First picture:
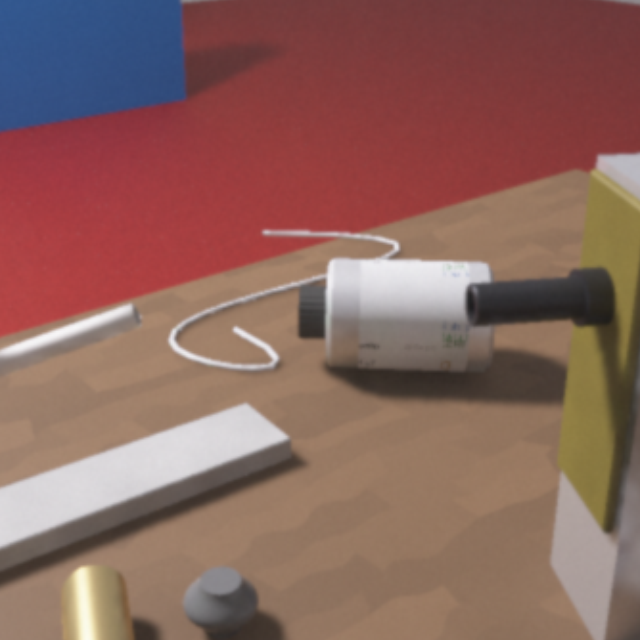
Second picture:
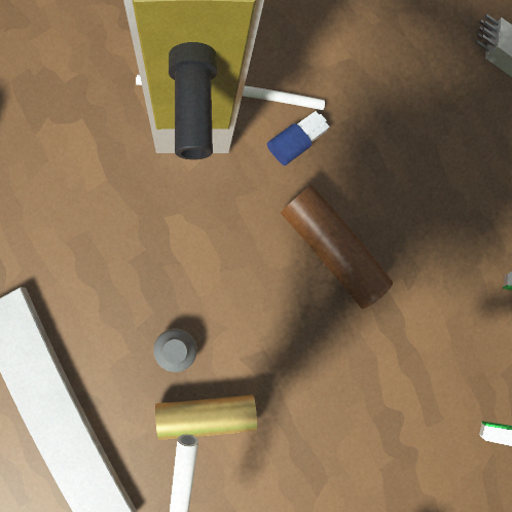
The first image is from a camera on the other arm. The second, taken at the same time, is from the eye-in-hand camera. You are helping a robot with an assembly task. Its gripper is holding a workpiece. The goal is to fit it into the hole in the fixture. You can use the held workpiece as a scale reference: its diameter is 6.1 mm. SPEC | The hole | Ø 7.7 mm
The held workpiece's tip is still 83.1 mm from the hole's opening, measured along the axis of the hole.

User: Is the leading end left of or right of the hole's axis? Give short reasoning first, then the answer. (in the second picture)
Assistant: Leading end at (188, 440), hole at (193, 153)
Gap along the axis ≈ 83.1 mm
Pushed straight in, it lands at (187, 150)
Its miss has a component of 5.8 px left
Scale that way ≈ 3.42 px/mm
Offset = 5.8 / 3.42 = 1.7 mm
So: left
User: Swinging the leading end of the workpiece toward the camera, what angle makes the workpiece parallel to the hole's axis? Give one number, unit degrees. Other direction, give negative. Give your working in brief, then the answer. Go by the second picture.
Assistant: If it were straight, the workpiece would be seen about 106° from end-on
It's seen about 126° from end-on
Its tail end leans 126 - 106 = 20° away from the camera, so its leading end points toward the camera
So: -20
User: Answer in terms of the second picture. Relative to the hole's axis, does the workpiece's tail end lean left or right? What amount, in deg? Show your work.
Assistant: Leading end at (188, 440)
20 mm back along its center line: (181, 491)
If it were straight, that would be at (187, 503)
The difference has a component of 6.3 px left
At about 3.32 px/mm, that's 6.3 / 3.32 = 1.9 mm
Its tail end leans asin(1.9 / 20) = 5° that way, so its leading end points right
So: left, 5°
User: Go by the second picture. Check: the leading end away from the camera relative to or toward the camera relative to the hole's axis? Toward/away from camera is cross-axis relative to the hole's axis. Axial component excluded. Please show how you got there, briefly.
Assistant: The second picture: leading end at (188, 440), hole at (193, 153)
The first picture: leading end at (136, 315), hole at (470, 305)
Let g be the gap along the axis, d the offset away from the second picture's camera, and s the offset to the right in the second picture
s ≈ -1.7 mm
In the second picture it looks 76.9 mm out along the axis: 0.94 g + 0.35 d = 76.9
In the first picture it looks -3.0 mm across the axis (down is positive): 0.9 d + 0.44 s = -3.0
Solving: g = 82.7 mm, d = -2.5 mm
So: toward
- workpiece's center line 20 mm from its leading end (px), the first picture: (60, 342)
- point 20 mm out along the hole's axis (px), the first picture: (393, 310)
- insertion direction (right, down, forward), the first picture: [0.99, -0.06, 0.15]
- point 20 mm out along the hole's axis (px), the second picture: (194, 218)
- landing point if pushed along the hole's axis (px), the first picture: (469, 293)
